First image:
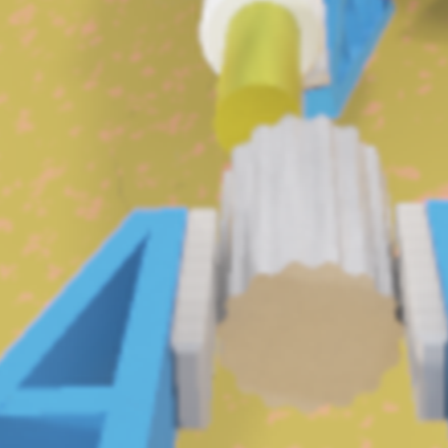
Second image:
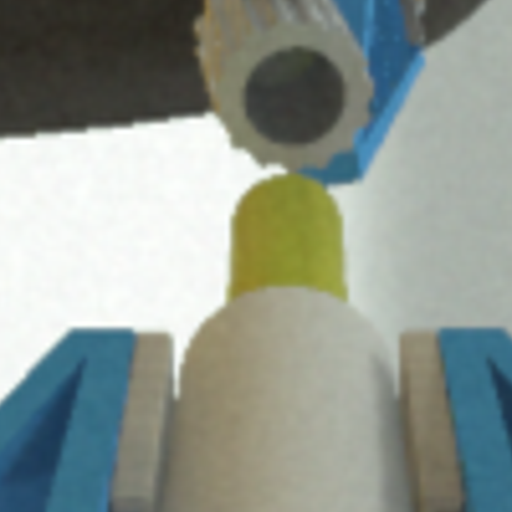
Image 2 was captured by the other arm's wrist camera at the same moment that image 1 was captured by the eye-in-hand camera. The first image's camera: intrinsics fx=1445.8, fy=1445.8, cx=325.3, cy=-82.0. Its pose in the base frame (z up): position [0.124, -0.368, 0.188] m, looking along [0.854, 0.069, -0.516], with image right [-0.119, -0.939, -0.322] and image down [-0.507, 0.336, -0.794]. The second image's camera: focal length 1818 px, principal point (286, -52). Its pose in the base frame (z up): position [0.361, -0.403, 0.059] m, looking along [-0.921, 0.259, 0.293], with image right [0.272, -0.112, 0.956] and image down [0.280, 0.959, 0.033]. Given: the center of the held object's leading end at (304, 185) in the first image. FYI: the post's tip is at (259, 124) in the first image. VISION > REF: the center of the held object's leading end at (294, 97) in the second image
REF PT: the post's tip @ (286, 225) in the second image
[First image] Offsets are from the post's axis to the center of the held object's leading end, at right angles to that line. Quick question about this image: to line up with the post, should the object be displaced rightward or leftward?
It should be displaced leftward.

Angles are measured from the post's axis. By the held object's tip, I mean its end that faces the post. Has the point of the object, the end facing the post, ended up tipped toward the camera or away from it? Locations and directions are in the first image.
Toward the camera

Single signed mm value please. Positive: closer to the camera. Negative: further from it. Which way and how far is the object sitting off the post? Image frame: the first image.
1.8

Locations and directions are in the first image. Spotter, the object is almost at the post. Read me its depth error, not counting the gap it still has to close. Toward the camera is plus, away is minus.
+1.8 mm

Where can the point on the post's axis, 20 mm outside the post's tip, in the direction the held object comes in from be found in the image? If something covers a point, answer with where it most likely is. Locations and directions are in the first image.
(254, 220)

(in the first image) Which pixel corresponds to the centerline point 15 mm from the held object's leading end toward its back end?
(308, 295)

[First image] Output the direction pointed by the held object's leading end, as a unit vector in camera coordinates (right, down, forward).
[-0.03, -0.40, 0.92]

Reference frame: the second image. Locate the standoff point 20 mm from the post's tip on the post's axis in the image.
(286, 134)

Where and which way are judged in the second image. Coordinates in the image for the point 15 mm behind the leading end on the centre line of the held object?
(273, 47)

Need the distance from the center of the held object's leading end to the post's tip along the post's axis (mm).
17.0

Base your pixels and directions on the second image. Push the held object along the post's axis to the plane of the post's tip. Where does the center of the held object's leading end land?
(295, 170)

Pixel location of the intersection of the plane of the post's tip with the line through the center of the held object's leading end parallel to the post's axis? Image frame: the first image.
(302, 107)

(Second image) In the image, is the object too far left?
No
